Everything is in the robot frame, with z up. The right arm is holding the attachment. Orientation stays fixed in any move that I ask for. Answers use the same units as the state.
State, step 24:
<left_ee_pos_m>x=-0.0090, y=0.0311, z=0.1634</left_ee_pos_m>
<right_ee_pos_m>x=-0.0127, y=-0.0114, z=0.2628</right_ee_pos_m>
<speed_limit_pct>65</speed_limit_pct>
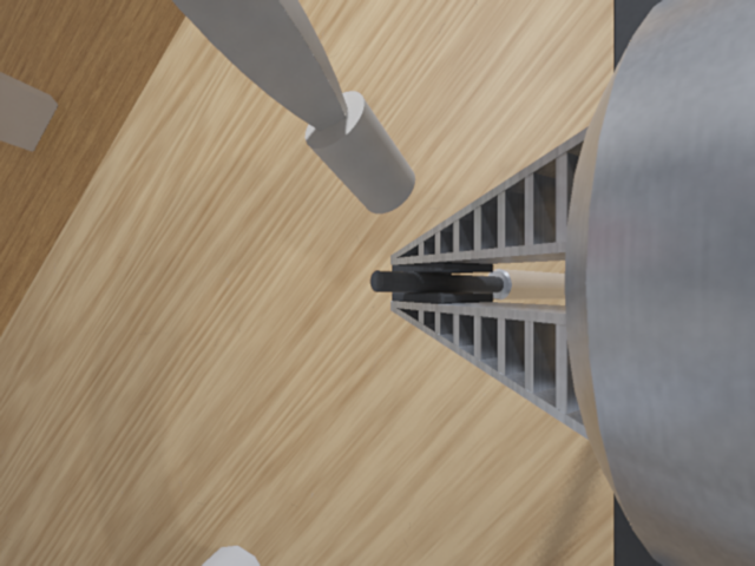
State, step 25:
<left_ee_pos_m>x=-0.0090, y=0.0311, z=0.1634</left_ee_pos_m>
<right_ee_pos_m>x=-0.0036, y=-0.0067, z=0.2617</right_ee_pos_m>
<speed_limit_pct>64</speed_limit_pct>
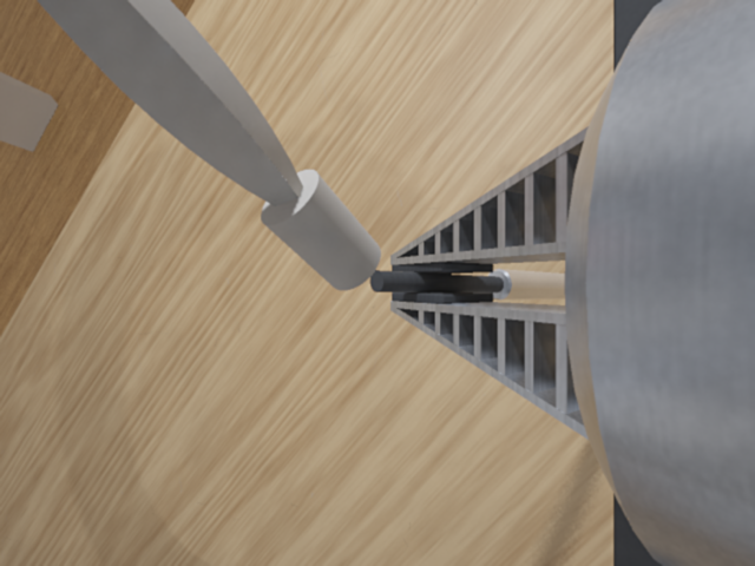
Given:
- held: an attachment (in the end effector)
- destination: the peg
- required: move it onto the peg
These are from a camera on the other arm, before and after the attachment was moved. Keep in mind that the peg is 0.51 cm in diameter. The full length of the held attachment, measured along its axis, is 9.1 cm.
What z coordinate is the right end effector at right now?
0.2617
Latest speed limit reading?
64%
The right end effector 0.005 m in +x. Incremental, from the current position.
x=0.0050, y=0.0000, z=0.0000
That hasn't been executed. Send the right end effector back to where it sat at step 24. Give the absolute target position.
x=-0.0127, y=-0.0114, z=0.2628
